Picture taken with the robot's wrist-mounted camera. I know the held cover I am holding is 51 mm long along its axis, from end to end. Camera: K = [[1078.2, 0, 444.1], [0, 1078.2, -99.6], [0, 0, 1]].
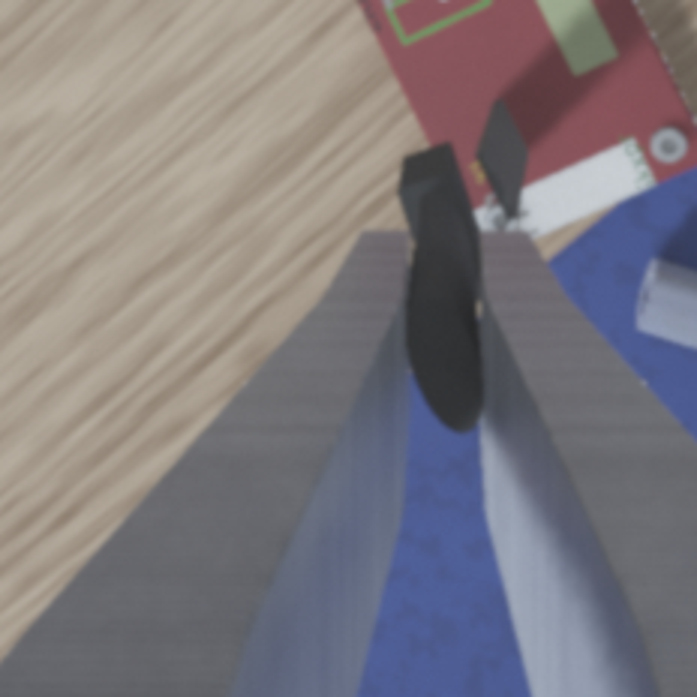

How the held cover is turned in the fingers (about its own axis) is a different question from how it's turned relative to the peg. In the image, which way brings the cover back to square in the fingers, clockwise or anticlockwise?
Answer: clockwise
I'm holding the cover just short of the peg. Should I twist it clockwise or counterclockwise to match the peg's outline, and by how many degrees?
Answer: Counterclockwise, 8 degrees.
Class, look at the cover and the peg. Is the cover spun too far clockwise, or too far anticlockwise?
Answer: clockwise
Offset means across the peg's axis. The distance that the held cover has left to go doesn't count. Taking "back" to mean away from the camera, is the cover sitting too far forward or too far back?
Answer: too far back
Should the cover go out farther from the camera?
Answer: No
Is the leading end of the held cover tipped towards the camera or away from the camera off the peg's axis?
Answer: away
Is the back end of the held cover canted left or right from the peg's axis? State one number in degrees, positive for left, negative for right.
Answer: -6
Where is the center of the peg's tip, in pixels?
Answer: (495, 187)
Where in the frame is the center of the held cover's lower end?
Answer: (444, 202)
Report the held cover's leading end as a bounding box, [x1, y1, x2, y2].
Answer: [401, 139, 487, 266]
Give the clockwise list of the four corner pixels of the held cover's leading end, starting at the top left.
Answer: (401, 156), (450, 139), (487, 249), (438, 266)
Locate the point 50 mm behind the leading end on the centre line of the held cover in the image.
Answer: (444, 359)
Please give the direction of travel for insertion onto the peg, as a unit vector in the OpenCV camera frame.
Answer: [0.13, -0.07, 0.99]
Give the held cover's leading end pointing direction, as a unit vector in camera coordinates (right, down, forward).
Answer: [0.00, 0.00, 1.00]
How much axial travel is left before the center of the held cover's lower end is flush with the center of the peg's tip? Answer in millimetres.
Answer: 1.1 mm
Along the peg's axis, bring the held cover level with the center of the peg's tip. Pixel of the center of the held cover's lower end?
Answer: (445, 199)
